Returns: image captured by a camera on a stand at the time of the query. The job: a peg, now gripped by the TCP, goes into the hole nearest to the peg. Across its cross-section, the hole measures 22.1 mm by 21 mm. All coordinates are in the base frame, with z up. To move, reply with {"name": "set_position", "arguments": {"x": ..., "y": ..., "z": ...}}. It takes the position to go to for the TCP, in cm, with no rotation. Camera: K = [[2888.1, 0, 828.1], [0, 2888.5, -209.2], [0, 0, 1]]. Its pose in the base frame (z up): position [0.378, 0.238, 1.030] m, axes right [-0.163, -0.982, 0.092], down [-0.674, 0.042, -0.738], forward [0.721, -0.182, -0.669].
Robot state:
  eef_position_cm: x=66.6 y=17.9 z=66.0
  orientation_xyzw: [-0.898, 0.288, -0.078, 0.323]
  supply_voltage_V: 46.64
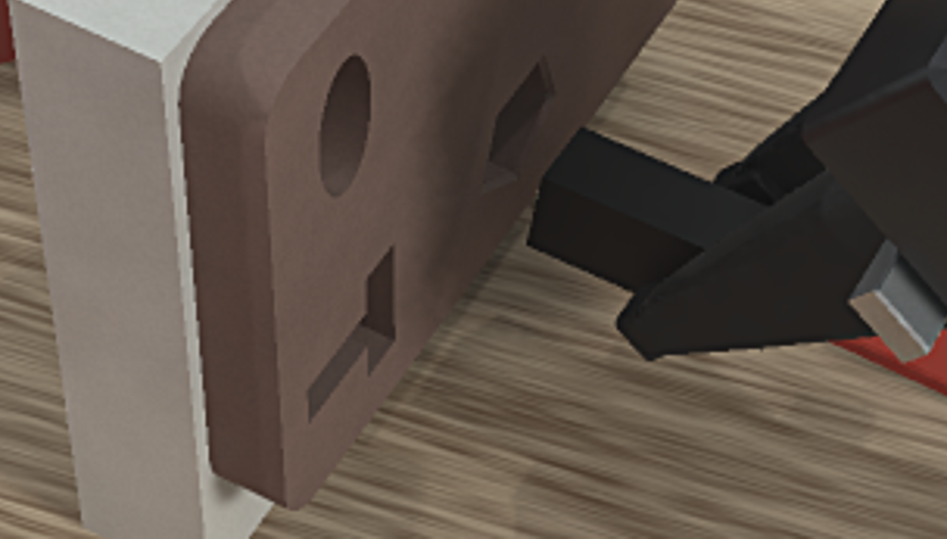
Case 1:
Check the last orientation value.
[-0.898, 0.288, -0.078, 0.323]

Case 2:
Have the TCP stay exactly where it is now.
{"name": "set_position", "arguments": {"x": 66.6, "y": 17.9, "z": 66.0}}
